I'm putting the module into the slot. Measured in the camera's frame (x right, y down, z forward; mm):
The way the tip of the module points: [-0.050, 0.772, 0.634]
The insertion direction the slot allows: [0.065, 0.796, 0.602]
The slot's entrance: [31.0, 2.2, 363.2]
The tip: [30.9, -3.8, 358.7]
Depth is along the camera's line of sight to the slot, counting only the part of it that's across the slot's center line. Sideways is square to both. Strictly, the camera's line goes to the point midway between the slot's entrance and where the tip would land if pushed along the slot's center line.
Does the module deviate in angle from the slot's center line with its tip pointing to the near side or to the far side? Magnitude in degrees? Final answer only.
far side, 2 degrees

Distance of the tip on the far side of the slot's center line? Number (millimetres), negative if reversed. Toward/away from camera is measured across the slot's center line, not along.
0.1

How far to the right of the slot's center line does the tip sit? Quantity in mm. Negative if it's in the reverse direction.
0.4

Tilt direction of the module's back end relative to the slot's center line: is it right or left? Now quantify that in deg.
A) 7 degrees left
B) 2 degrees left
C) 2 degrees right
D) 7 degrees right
D
